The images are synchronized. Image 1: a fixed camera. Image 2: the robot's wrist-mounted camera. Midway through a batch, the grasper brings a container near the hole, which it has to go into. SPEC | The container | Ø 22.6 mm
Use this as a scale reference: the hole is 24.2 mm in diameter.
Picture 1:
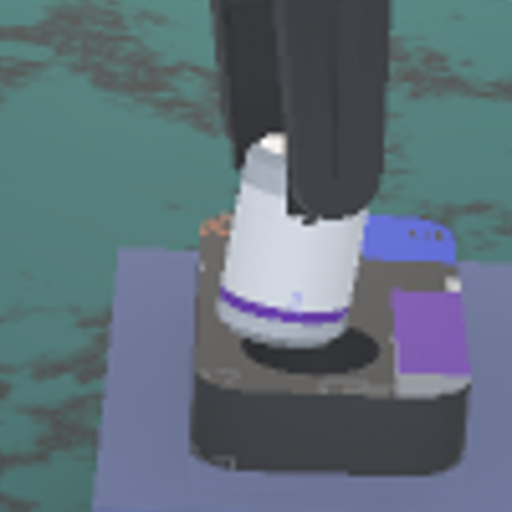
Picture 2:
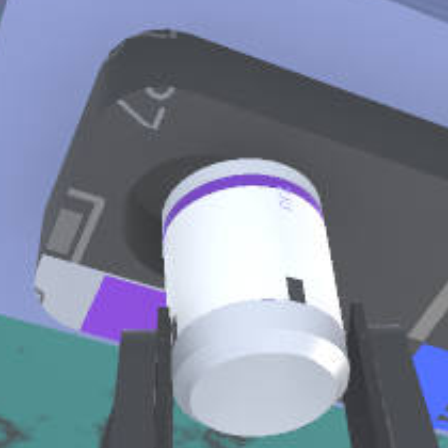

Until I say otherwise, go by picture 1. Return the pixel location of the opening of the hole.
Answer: (311, 347)
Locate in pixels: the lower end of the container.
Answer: (278, 330)
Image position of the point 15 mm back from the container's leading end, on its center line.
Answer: (294, 248)
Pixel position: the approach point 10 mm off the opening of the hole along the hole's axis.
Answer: (315, 293)
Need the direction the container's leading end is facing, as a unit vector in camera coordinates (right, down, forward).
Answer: [-0.20, 0.98, 0.06]
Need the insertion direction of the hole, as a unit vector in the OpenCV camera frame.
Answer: [-0.11, 0.98, 0.19]
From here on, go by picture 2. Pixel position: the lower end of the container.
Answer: (240, 206)
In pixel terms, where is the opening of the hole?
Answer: (203, 222)
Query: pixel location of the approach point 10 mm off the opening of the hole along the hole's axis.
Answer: (204, 268)
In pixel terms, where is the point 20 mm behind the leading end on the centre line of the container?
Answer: (253, 316)
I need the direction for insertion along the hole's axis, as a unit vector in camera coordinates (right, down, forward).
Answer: [-0.03, -0.71, 0.70]
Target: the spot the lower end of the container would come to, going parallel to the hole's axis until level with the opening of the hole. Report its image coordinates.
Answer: (239, 200)
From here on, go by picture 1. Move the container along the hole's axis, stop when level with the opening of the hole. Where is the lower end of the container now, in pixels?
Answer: (277, 338)
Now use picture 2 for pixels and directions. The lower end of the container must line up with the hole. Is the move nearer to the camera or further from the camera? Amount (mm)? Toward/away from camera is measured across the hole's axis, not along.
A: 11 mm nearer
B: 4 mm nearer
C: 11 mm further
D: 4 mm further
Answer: D
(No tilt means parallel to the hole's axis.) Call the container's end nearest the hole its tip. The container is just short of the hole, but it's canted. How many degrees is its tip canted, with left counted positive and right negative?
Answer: +3°
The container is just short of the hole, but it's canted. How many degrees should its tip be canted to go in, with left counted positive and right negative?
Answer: -3°
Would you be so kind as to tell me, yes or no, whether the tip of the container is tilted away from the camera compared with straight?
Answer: No
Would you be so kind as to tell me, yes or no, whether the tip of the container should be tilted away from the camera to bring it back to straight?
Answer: Yes
